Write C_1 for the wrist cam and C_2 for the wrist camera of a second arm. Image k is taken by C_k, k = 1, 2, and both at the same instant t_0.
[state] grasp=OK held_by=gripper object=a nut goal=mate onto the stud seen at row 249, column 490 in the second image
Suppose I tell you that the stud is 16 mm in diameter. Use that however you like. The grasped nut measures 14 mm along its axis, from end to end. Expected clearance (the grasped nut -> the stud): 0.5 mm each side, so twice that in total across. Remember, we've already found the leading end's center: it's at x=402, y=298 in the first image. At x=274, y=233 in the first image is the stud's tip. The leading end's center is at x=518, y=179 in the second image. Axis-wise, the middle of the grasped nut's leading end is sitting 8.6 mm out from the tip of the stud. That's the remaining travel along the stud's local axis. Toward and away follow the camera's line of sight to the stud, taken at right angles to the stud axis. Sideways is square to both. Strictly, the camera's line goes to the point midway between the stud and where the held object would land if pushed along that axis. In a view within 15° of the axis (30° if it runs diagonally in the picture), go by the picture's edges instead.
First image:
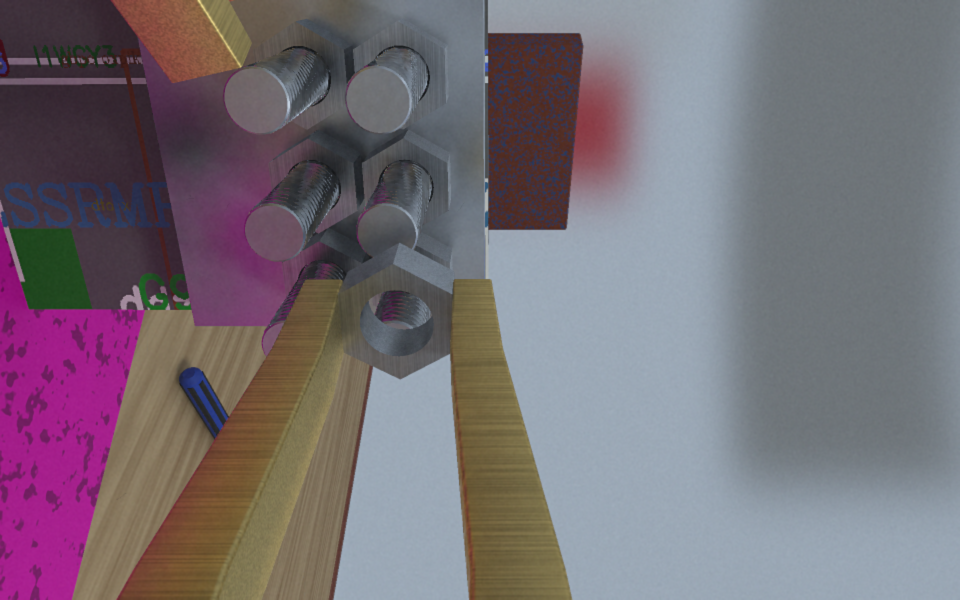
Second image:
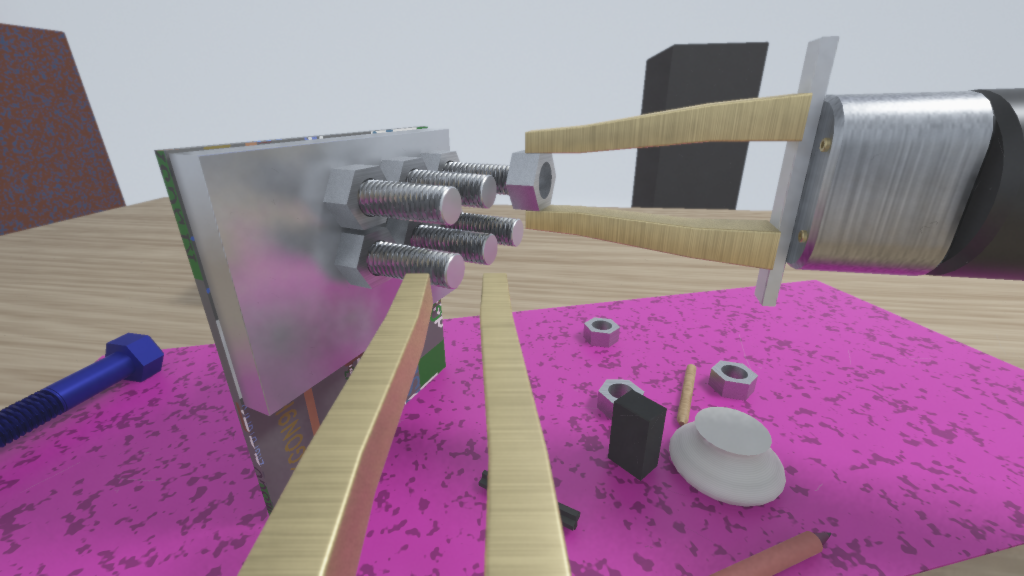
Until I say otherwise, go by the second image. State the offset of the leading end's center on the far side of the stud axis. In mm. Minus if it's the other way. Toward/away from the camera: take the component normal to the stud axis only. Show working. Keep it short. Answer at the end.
The second image: leading end at x=518, y=179, stud at x=490, y=249
The first image: leading end at x=402, y=298, stud at x=274, y=233
Let g be the gap along the axis, d the offset away from the second image's camera, and s the offset downward in the second image
s ≈ -34.9 mm
In the second image it looks 8.4 mm out along the axis: 0.89 g + 0.45 d + 0.04 s = 8.4
In the first image it looks -7.1 mm out along the axis: 0.44 g + 0.8 d + 0.42 s = -7.1
Solving: g = 8.6 mm, d = 4.7 mm
Answer: 4.7
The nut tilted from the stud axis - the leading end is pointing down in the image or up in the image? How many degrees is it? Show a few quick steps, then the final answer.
Leading end at x=518, y=179
10 mm back along its center line: x=538, y=180
If it were straight, that would be at x=538, y=180
The difference has a component of 0.4 px up in the image
At about 2.19 px/mm, that's 0.4 / 2.19 = 0.2 mm
Its rear end leans asin(0.2 / 10) = 1° that way, so its leading end points down in the image
Answer: Down, 1 degree
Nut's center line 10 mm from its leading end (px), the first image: x=398, y=316
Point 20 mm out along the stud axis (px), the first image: x=248, y=263
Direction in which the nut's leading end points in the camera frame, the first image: [0.00, -0.42, 0.91]
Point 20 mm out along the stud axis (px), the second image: x=528, y=255
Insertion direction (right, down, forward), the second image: [-0.90, -0.16, 0.40]
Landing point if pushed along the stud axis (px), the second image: x=502, y=178
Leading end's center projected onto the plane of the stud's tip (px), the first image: x=406, y=284
